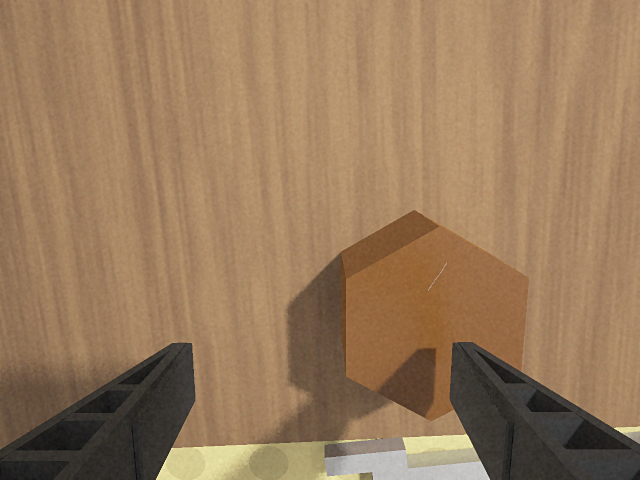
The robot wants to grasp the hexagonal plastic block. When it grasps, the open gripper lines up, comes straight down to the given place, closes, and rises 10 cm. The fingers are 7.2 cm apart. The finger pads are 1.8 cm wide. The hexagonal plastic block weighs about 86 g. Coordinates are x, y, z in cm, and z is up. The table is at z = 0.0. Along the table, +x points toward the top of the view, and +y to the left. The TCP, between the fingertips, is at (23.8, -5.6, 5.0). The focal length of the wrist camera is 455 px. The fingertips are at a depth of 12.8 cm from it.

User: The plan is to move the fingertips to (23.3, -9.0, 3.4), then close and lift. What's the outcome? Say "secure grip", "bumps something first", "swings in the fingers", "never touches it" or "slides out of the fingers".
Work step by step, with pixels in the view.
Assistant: Open fingertips: (318, 362) and (545, 361)
Their height above the table: 3.4 cm
Way in: clear.
The fingers overlap it by 0.3 cm from their tips.
Width at the pads: 5.3 cm
Once gripped, the pads press on it head-on.
Weight: about 86 g
Center of mass: (422, 307), 1.3 cm horizontally from the middle of where it's gripped
The pads can hold that.
Answer: secure grip

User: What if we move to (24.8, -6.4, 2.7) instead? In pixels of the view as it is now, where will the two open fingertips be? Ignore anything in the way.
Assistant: (238, 309) and (460, 308)

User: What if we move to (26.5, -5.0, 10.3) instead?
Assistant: (57, 373) and (521, 371)

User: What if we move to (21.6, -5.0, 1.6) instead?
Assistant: (208, 381) and (406, 381)

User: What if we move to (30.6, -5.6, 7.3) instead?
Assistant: (143, 113) and (502, 111)

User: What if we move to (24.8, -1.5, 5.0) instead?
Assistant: (45, 337) and (305, 337)

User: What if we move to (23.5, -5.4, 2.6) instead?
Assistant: (209, 345) and (425, 344)
